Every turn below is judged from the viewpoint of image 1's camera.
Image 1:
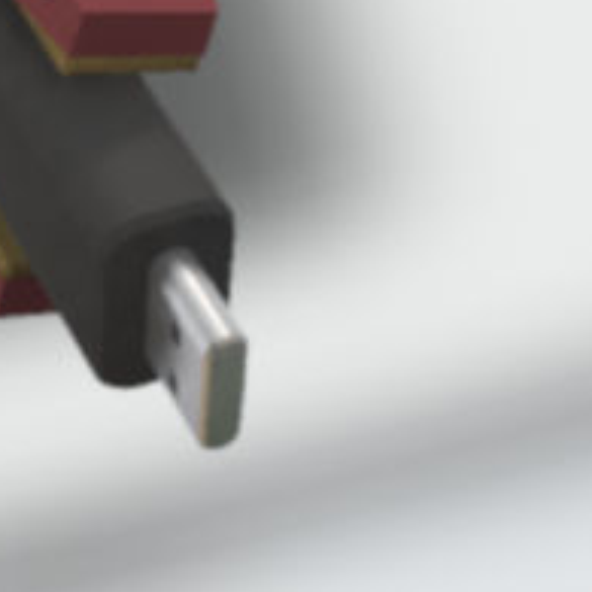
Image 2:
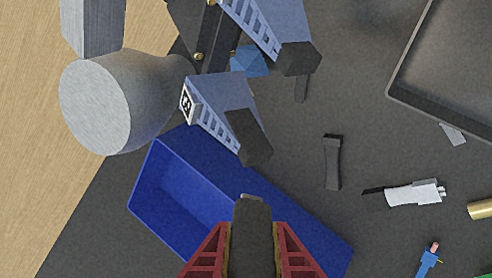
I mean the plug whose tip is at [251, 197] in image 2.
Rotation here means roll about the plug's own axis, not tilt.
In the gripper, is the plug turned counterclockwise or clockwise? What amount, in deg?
15° counterclockwise

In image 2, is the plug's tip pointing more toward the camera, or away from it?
away

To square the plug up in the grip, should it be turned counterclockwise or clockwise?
clockwise
